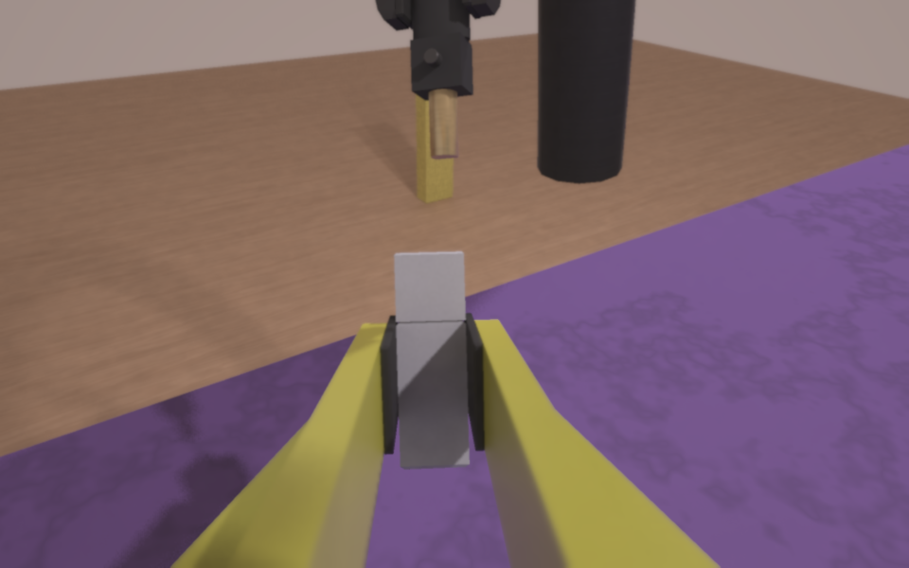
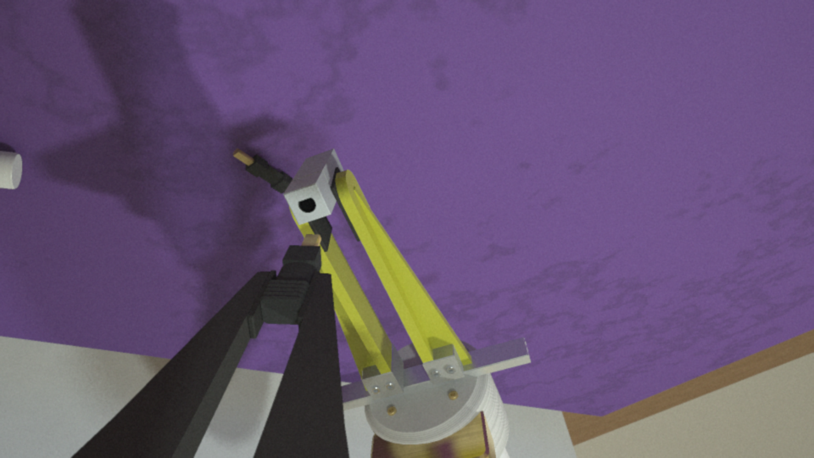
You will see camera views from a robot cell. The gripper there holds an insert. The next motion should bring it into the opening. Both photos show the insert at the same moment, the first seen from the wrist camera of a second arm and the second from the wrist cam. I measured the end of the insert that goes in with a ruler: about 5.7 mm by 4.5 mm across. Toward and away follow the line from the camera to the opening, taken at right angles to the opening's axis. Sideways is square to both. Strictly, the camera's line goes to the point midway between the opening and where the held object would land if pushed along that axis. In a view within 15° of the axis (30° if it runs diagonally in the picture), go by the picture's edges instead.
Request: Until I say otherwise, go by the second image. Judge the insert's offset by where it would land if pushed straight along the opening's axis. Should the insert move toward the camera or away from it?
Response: toward
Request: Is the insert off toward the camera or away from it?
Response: away
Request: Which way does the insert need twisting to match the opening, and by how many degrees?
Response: Counterclockwise, 21°
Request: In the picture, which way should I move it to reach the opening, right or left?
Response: left
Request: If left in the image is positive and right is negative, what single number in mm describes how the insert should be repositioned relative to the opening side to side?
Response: +7.2 mm
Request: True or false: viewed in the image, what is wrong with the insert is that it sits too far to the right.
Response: True
